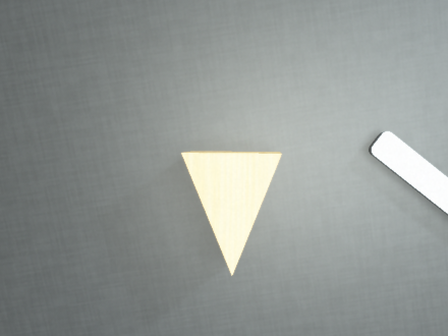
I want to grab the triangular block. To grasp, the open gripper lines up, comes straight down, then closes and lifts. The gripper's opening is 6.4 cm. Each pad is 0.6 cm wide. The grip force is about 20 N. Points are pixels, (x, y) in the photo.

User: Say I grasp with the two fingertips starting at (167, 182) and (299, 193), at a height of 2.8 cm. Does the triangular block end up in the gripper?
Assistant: Yes
